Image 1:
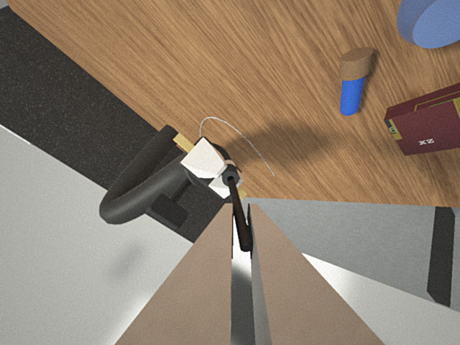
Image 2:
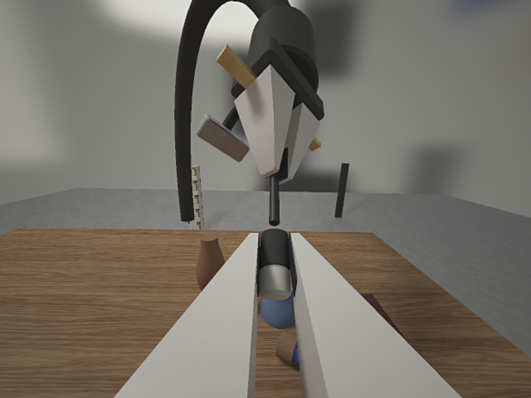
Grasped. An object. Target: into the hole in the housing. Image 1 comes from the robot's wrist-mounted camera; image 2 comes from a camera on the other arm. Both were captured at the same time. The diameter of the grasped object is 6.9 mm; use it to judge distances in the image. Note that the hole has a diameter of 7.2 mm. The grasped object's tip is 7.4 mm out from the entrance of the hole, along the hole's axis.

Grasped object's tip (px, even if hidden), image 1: (231, 182)
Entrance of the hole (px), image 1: (230, 179)
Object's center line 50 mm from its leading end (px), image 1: (239, 218)
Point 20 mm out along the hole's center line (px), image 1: (233, 189)
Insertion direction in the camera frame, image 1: [-0.09, -0.41, 0.91]
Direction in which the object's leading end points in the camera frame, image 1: [-0.09, -0.41, 0.91]
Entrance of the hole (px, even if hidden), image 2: (274, 234)
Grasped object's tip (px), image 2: (274, 224)
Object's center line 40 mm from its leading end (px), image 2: (274, 178)
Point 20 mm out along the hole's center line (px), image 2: (274, 207)
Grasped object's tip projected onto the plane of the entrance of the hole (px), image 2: (274, 234)
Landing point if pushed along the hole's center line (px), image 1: (230, 179)
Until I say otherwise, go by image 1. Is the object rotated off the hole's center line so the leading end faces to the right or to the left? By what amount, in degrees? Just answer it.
0°
